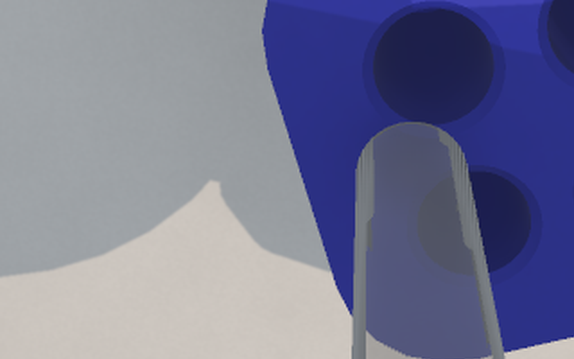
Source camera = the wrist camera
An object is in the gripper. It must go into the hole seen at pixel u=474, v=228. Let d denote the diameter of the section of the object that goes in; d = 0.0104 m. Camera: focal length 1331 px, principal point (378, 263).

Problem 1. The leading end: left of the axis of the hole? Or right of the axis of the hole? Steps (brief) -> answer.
Leading end at (411, 171), hole at (474, 228)
Gap along the axis ≈ 2.2 mm
Pushed straight in, it lands at (411, 162)
Its miss has a component of 56.1 px left
Scale that way ≈ 10.37 px/mm
Offset = 56.1 / 10.37 = 5.4 mm
=> Left
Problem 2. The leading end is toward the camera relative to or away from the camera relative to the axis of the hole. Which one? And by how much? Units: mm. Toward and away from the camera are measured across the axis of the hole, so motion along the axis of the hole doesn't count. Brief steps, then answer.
Leading end at (411, 171), hole at (474, 228)
Gap along the axis ≈ 2.2 mm
Pushed straight in, it lands at (411, 162)
Its miss has a component of 72.0 px toward the camera
Scale that way ≈ 9.51 px/mm
Offset = 72.0 / 9.51 = 7.6 mm
=> Toward, 7.6 mm
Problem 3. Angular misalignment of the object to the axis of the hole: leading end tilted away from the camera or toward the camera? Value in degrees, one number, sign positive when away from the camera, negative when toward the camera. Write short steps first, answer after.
If it were straight, the object would be seen about 22° from end-on
It's seen about 20° from end-on
Its tail end leans 22 - 20 = 2° toward the camera, so its leading end points away from the camera
=> 2
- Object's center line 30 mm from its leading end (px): (423, 313)
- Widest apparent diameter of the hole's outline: 115 px
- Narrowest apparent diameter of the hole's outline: 104 px
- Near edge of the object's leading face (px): (406, 124)
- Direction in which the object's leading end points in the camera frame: [-0.01, -0.41, 0.91]
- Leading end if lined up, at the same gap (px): (476, 237)
